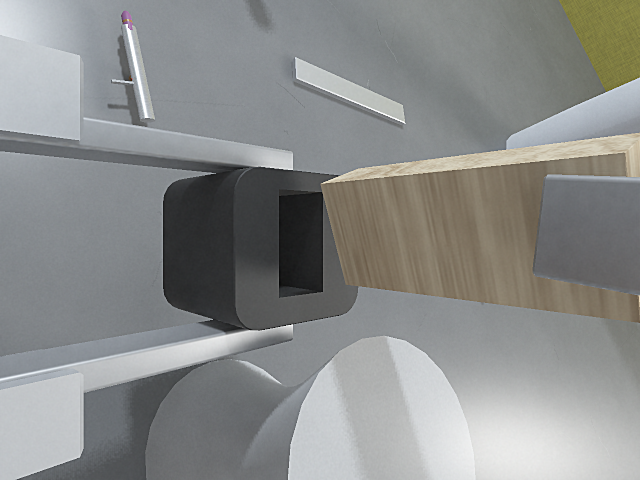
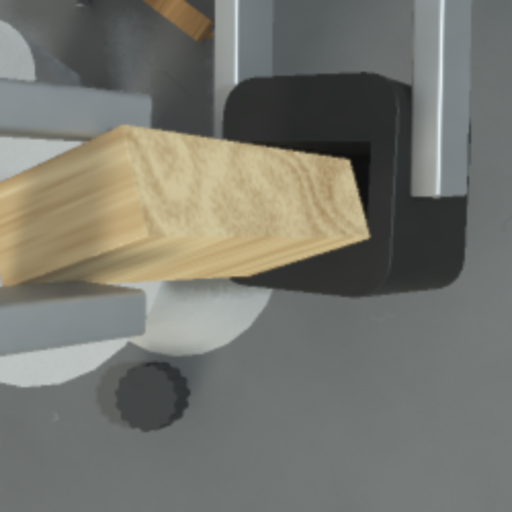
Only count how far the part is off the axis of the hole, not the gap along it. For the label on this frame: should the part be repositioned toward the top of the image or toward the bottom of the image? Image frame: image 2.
Top

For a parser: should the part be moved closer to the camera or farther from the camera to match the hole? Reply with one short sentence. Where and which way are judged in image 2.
It should be moved farther from the camera.

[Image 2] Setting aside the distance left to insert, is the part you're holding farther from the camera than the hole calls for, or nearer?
Nearer

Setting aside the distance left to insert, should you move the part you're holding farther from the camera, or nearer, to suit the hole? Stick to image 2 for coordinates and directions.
Farther

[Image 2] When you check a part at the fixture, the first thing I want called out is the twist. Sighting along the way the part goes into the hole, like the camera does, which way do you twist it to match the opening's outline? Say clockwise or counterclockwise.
clockwise

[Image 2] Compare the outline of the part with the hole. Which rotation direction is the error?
Counterclockwise

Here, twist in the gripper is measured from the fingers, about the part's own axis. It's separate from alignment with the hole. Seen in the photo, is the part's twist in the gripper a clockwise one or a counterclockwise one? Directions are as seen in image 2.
It's a counterclockwise twist.
